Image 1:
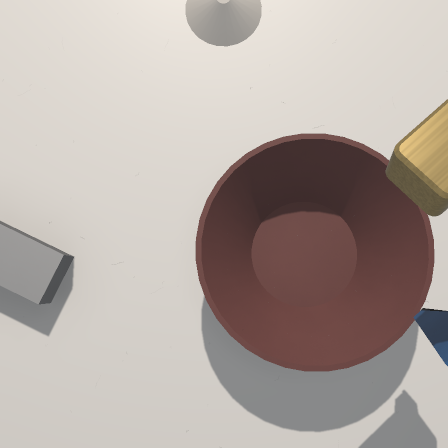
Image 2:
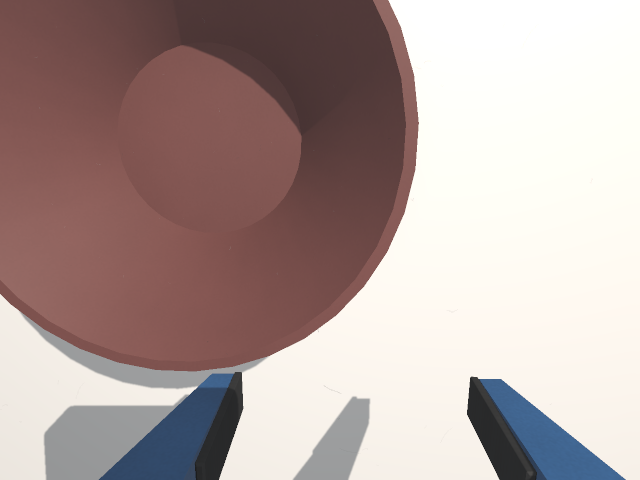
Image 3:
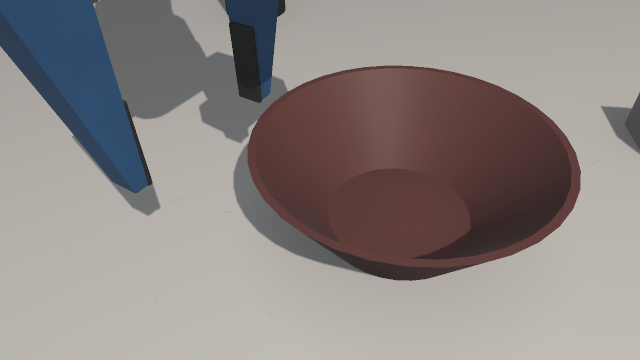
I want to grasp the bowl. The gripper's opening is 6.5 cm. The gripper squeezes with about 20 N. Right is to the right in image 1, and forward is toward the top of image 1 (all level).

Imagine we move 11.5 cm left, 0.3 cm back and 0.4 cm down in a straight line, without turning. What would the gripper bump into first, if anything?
Nothing
